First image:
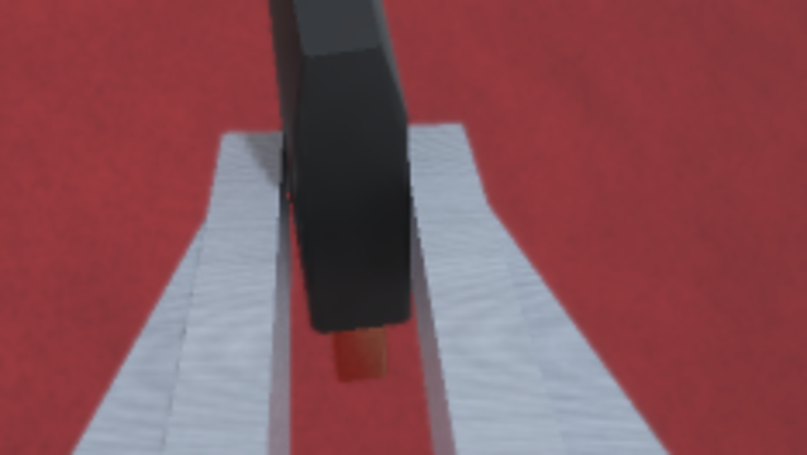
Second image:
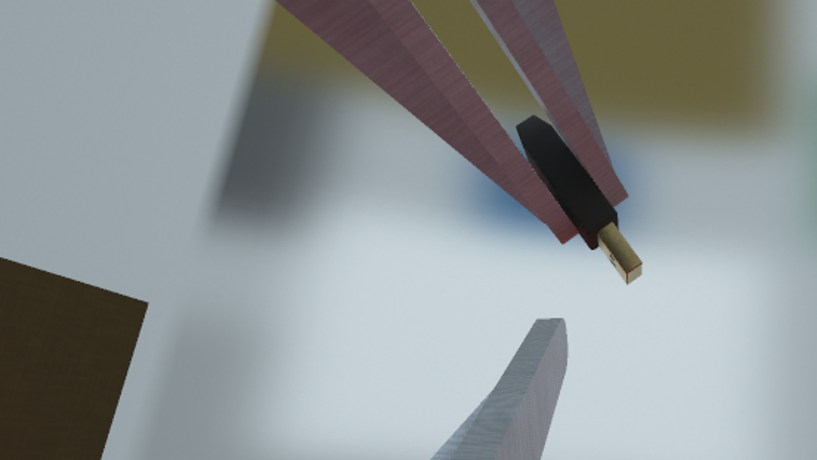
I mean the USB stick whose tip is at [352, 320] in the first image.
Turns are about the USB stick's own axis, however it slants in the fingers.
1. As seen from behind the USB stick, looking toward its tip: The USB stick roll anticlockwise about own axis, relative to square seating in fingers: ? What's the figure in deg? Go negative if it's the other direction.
6

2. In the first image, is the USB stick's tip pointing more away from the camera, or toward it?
away

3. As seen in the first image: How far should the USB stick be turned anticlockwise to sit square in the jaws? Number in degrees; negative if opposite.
-6

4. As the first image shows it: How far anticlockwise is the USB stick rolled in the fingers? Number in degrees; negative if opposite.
6
